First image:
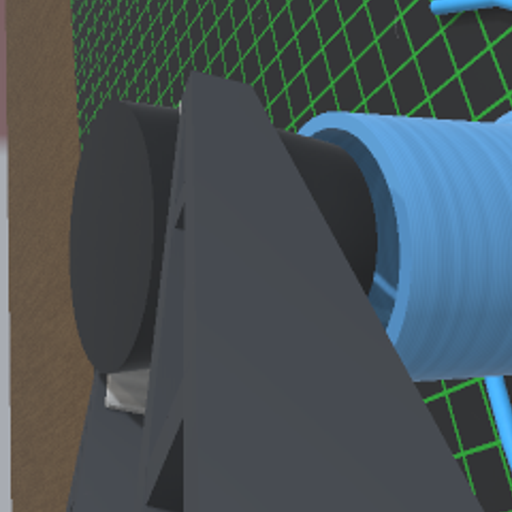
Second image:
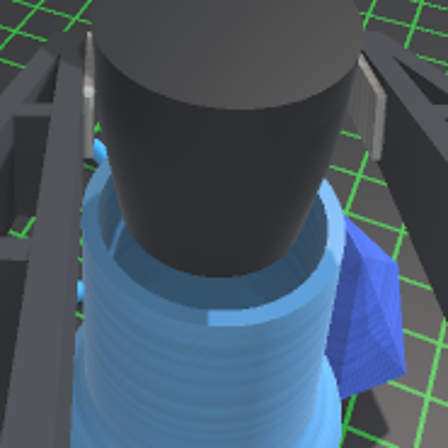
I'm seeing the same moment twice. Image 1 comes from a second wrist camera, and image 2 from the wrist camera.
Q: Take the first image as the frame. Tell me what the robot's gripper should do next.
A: Move the held bung 1.3 mm toward the bottom of the picture and 1.3 mm nearer to the camera. Then slide it straight in.
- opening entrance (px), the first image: (330, 242)
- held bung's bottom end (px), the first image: (324, 233)
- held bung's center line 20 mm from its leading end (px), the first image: (204, 232)
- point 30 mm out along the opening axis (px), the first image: (142, 241)
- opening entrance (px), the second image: (212, 213)
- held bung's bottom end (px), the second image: (210, 203)
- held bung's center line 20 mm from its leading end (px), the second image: (218, 101)
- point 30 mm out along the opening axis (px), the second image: (224, 54)
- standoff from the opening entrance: 0.2 mm
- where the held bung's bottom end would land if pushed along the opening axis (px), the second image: (210, 203)
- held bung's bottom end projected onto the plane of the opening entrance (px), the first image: (325, 233)
